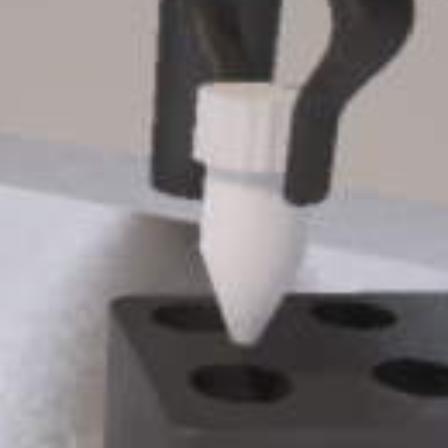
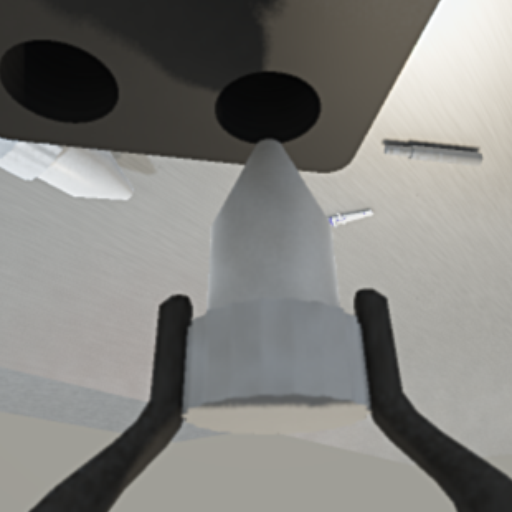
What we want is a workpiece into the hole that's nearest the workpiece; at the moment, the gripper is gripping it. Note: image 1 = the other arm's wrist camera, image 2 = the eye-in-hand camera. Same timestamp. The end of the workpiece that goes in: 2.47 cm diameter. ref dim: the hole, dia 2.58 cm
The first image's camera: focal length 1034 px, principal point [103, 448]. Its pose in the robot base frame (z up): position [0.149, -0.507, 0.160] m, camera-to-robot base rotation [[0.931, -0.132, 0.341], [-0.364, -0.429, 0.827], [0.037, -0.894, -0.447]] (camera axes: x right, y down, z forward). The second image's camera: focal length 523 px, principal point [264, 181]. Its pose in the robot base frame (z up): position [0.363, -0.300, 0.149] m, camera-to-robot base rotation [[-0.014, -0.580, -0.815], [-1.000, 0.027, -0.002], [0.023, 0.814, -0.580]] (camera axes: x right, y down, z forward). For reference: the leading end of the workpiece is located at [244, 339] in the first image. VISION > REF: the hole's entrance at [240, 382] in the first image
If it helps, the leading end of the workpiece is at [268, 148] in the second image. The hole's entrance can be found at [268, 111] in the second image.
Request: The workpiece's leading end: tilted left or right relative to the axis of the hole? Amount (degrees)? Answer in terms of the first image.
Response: 0 deg

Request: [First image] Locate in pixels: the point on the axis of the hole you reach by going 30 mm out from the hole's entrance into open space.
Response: [253, 264]

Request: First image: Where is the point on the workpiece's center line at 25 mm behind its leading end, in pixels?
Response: [254, 237]

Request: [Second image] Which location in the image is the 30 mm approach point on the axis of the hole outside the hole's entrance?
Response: [271, 217]

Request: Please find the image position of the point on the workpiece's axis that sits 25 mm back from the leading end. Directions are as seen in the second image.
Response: [271, 244]

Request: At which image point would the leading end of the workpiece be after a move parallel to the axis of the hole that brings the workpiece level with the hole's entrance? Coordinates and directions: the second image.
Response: [267, 111]

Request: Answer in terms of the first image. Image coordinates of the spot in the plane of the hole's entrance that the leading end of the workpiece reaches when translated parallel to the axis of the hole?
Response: [239, 382]
